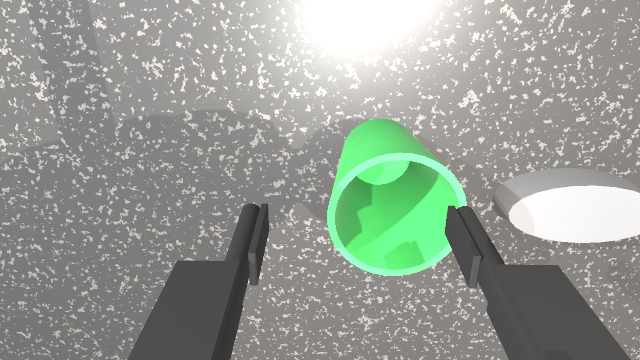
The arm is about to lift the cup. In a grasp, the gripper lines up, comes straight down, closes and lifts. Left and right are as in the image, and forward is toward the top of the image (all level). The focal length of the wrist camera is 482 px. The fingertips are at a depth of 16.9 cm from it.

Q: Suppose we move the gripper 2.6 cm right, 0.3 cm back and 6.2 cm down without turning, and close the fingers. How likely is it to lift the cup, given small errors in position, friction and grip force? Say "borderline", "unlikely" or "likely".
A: borderline
